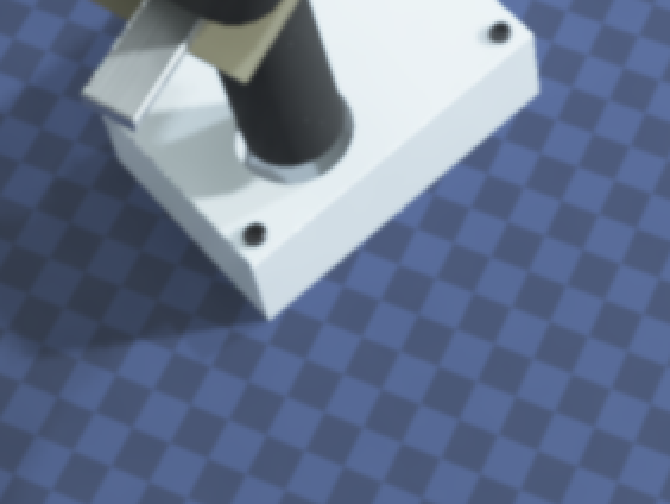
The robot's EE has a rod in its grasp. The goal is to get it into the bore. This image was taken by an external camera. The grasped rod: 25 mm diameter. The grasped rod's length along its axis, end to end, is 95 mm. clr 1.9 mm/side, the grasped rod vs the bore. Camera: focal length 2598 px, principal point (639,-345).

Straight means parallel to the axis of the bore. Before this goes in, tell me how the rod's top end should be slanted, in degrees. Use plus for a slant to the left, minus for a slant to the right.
-2.2°

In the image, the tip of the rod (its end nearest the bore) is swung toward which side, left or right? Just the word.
right

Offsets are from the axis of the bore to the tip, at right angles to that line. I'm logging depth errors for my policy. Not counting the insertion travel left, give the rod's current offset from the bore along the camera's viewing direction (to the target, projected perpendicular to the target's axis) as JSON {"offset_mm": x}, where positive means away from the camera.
{"offset_mm": -2.1}

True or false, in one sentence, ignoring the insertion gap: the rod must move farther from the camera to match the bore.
True, it must move farther from the camera.
